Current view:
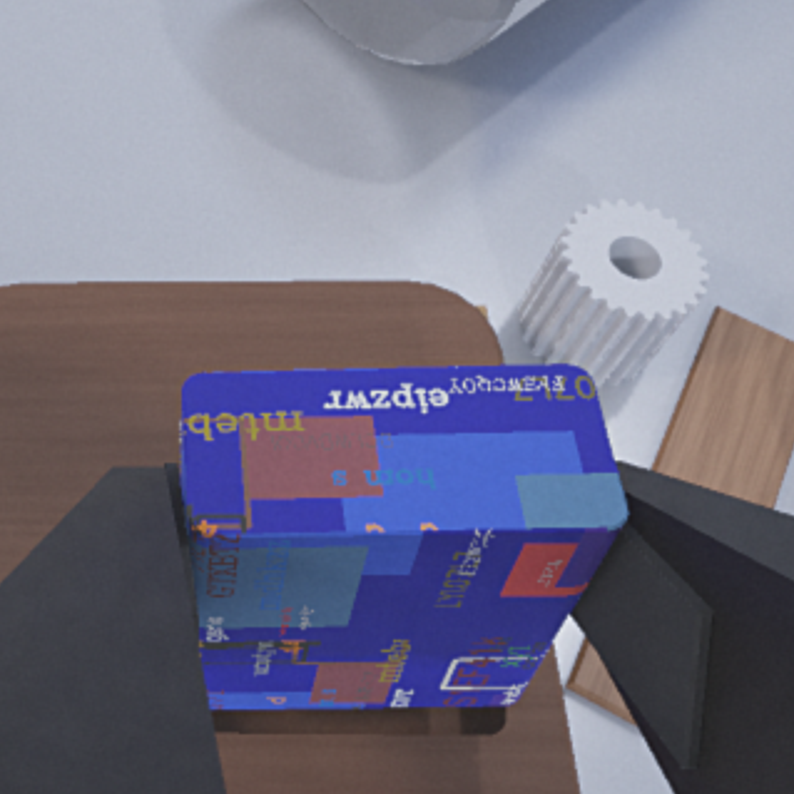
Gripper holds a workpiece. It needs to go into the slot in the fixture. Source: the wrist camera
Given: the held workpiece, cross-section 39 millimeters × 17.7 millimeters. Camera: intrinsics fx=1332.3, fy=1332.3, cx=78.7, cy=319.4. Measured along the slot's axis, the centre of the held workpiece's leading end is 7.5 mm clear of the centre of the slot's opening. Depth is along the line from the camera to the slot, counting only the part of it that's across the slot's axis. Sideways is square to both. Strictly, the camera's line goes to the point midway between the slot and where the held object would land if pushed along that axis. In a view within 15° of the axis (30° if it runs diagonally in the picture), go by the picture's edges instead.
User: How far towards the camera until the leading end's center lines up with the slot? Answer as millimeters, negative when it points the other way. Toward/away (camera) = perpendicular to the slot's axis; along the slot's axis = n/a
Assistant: 0.3
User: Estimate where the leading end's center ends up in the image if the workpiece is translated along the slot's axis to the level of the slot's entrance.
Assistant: x=336, y=656
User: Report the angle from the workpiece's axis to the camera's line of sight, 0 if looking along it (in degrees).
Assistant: 24°
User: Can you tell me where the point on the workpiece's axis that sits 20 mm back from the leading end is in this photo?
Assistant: x=364, y=561
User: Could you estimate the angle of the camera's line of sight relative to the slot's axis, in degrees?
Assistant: 20°
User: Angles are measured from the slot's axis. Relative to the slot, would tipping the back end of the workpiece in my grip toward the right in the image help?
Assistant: Yes
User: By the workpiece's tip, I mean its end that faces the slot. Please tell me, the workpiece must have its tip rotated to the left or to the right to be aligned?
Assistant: To the left.
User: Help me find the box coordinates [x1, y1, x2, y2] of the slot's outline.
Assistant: [172, 586, 510, 735]
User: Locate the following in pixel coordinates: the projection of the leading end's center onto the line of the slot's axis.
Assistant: x=343, y=637
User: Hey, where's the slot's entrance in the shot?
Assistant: x=335, y=658
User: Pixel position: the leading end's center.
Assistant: x=344, y=635
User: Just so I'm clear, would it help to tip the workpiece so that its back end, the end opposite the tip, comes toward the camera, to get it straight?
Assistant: Yes
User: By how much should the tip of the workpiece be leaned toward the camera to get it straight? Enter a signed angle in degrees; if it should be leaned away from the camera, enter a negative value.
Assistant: -3°
